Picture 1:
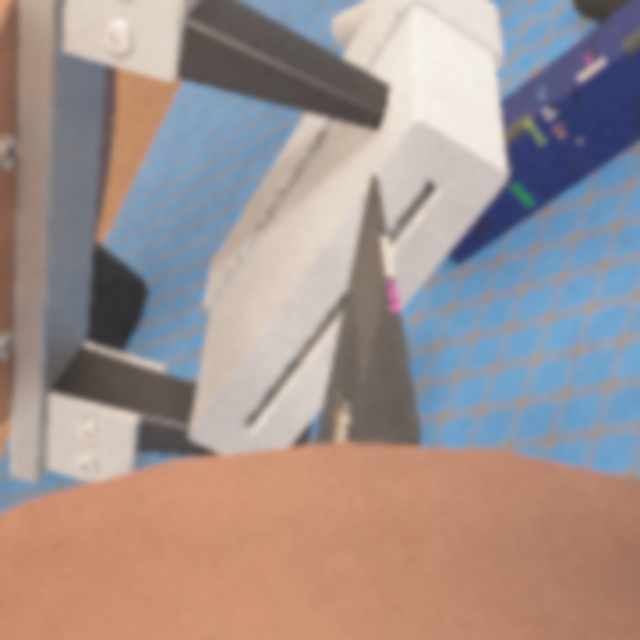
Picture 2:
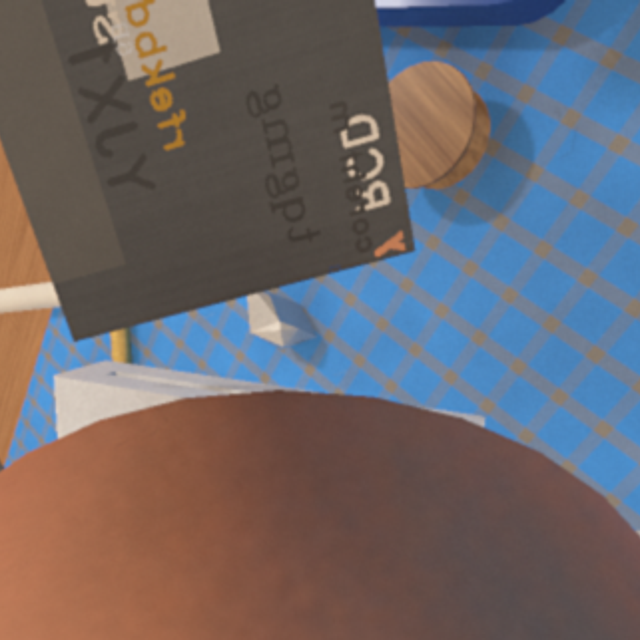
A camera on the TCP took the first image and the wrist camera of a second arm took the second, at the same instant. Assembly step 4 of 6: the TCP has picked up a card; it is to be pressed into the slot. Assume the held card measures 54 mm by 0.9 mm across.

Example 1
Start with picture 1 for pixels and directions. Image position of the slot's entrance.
[331, 321]

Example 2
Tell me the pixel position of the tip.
[334, 362]

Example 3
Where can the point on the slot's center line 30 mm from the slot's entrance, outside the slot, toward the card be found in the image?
[323, 450]

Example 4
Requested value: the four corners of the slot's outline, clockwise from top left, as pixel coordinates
[426, 189], [434, 194], [252, 429], [245, 426]

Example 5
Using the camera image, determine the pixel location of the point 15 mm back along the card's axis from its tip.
[335, 402]

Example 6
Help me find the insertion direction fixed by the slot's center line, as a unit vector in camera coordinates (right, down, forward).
[0.05, -0.76, 0.65]

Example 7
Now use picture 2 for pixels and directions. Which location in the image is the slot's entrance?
[258, 395]

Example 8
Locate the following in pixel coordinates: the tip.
[239, 297]

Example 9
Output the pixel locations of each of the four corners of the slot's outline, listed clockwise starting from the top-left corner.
[116, 374], [120, 373], [425, 419], [423, 422]

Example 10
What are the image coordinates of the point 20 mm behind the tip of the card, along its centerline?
[202, 158]

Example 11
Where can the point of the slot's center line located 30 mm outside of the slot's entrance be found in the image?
[270, 193]

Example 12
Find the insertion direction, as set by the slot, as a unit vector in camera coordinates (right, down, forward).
[-0.05, 0.93, 0.36]

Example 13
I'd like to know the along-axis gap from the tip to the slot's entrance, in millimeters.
15.1

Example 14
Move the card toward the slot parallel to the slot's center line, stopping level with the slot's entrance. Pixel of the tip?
[235, 393]

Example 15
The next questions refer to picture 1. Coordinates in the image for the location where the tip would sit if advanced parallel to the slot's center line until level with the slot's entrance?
[337, 301]

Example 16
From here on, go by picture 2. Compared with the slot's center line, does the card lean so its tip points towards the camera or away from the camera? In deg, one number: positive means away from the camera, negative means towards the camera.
+1

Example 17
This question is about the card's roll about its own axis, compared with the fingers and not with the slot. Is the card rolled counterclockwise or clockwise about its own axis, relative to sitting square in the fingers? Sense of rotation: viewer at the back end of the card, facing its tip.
Clockwise

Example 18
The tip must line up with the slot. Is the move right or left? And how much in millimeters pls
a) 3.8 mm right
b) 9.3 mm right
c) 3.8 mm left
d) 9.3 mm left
a

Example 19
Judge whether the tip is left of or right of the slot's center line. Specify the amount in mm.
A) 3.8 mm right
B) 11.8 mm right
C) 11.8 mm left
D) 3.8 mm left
D

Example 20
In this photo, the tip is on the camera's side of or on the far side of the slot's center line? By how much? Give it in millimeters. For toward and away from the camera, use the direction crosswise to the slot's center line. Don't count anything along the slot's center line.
0.4 mm to the far side

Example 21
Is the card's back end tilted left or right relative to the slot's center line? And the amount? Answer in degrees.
18° left

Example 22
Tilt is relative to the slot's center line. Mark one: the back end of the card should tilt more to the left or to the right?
right

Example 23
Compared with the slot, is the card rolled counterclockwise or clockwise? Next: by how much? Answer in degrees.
21° counterclockwise
